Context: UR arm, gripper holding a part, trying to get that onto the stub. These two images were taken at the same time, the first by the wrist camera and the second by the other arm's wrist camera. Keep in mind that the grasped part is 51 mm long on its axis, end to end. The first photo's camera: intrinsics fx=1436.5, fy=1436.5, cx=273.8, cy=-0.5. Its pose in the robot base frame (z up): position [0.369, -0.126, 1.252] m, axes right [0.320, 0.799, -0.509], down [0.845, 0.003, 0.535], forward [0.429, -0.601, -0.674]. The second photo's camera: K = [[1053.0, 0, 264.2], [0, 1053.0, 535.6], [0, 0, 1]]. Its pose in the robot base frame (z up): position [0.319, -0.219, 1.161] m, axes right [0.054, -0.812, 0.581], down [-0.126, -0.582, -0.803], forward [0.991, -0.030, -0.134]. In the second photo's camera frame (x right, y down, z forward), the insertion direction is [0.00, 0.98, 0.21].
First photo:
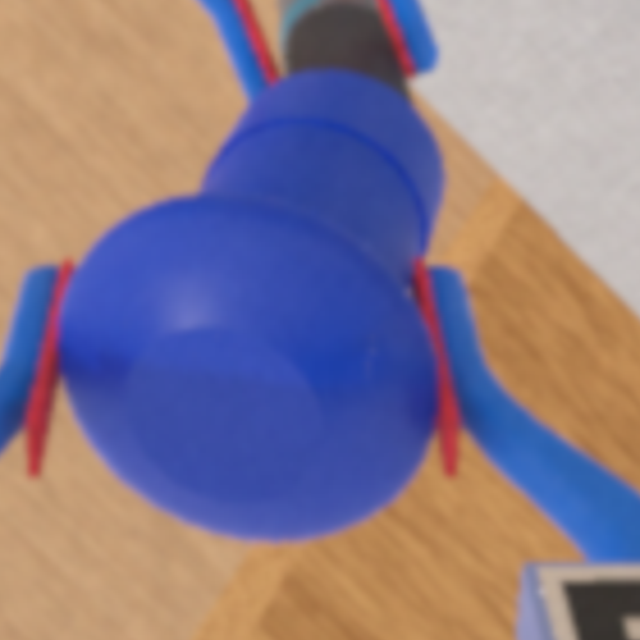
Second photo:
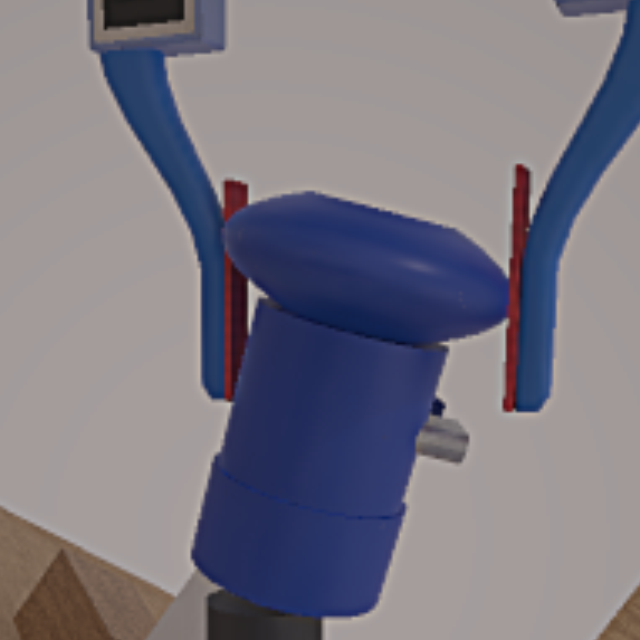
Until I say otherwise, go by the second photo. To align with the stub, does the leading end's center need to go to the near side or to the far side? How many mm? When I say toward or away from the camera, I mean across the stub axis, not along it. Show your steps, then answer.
The second photo: leading end at (284, 576), stub at (264, 599)
The first photo: leading end at (336, 169), stub at (357, 153)
Let g be the gap along the axis, d the offset away from the second photo's camera, and s the offset to the right in the second photo
s ≈ 2.9 mm
In the second photo it looks 3.3 mm out along the axis: 0.96 g + 0.27 d = 3.3
In the first photo it looks 1.6 mm out along the axis: 0.46 g + 0.87 d + 0.19 s = 1.6
Solving: g = 3.6 mm, d = -0.7 mm
Answer: 0.7 mm to the far side
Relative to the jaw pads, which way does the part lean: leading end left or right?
left
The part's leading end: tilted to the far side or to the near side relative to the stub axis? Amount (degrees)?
6° to the far side
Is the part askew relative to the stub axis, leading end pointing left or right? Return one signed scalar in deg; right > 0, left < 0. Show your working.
Leading end at (284, 576)
50 mm back along its center line: (380, 221)
If it were straight, that would be at (286, 211)
The difference has a component of 92.7 px right
At about 7.67 px/mm, that's 92.7 / 7.67 = 12.1 mm
Its back end leans asin(12.1 / 50) = 14° that way, so its leading end points left
Answer: -14
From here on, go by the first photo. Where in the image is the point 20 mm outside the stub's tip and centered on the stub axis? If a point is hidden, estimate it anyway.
(370, 233)
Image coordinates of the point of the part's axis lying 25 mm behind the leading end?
(289, 271)
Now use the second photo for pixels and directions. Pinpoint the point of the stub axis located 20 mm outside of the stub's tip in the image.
(264, 462)
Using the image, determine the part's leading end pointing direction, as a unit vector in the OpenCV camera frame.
[-0.24, 0.92, 0.31]
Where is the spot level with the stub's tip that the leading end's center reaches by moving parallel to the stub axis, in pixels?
(284, 601)
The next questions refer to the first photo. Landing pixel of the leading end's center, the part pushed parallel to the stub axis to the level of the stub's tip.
(334, 156)
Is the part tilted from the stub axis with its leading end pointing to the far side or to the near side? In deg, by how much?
3° to the far side
